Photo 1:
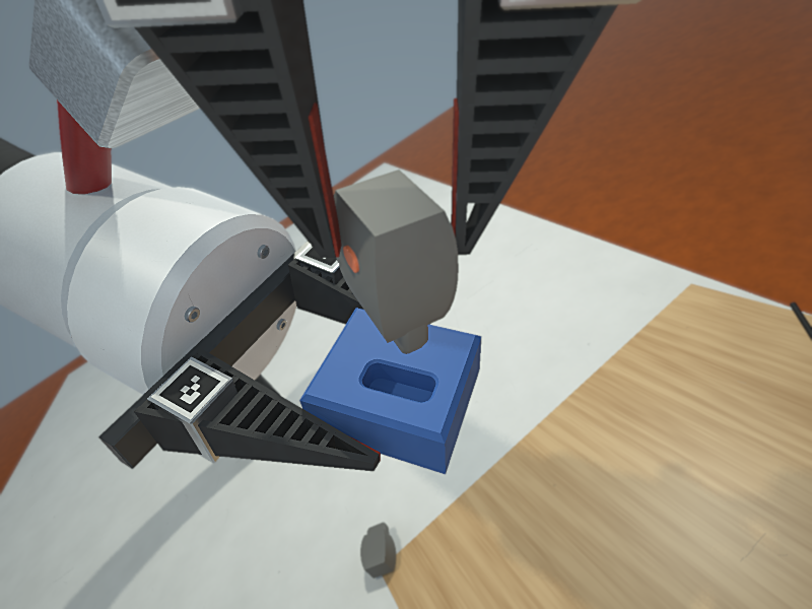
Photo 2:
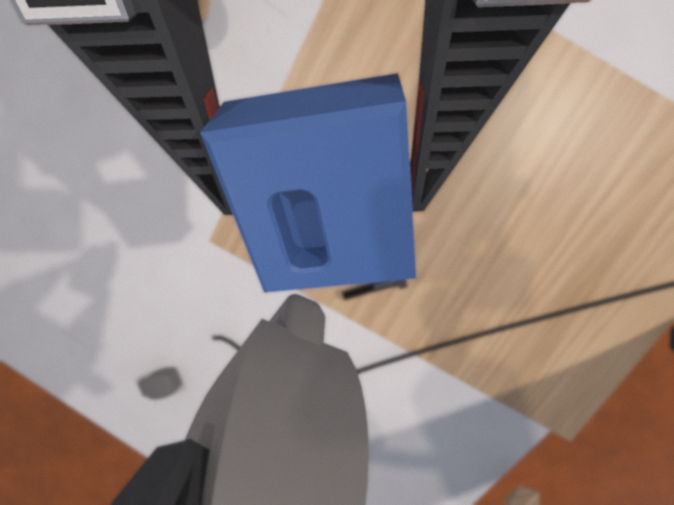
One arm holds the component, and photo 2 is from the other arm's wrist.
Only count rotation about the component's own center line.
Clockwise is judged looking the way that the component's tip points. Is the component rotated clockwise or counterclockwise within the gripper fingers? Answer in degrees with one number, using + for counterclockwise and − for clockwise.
30

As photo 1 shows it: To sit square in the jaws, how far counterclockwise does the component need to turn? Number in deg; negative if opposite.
-30
